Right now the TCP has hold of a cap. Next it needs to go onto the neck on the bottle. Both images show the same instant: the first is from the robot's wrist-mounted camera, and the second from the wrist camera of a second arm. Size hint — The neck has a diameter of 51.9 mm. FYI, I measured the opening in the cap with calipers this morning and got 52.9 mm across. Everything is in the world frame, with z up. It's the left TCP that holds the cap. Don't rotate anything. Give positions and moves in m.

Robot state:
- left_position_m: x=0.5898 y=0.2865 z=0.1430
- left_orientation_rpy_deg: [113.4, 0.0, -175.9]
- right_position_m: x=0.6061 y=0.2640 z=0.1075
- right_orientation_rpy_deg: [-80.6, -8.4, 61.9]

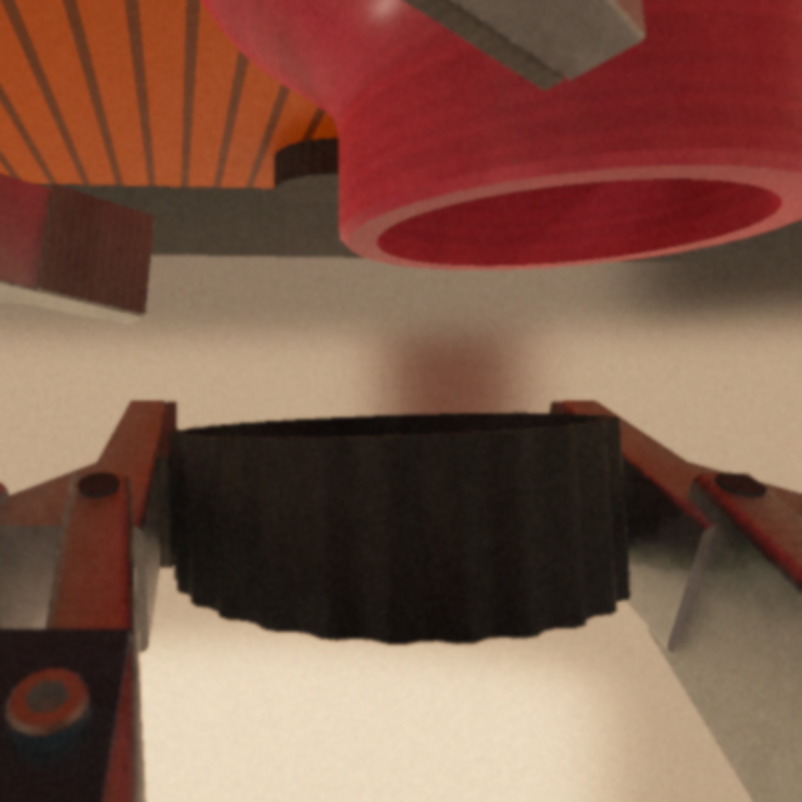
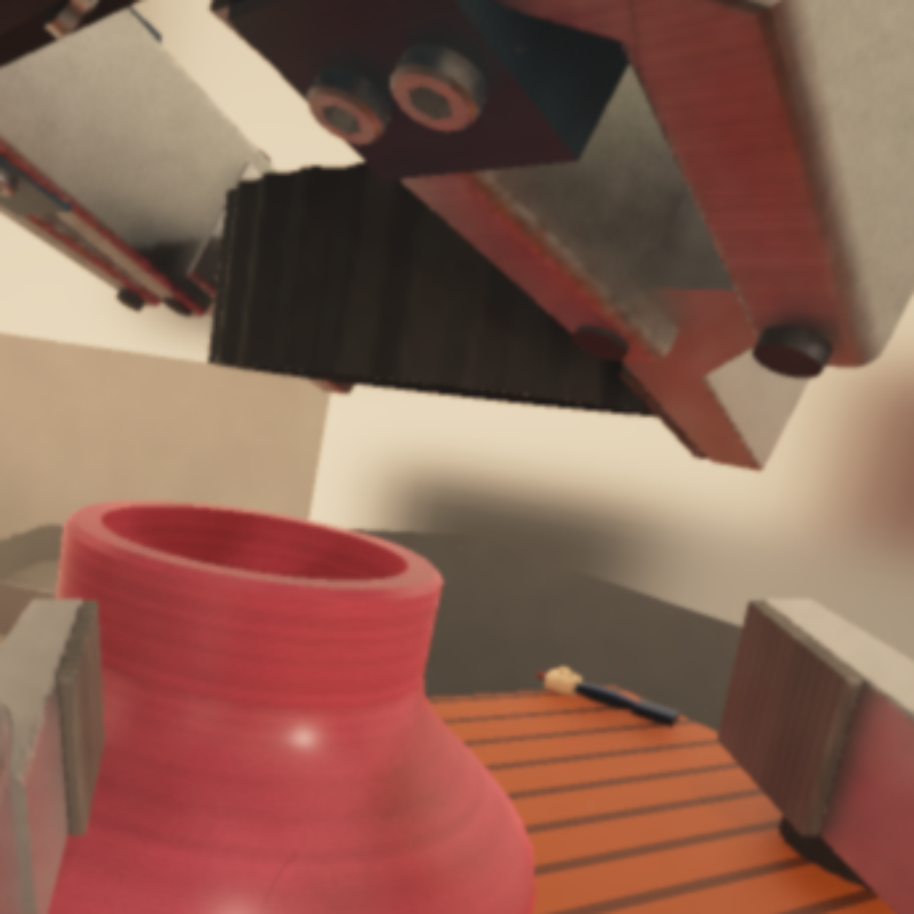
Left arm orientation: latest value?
[113.4, 0.0, -175.9]

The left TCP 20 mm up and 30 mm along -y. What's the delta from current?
x=0.0000 y=-0.0300 z=0.0200
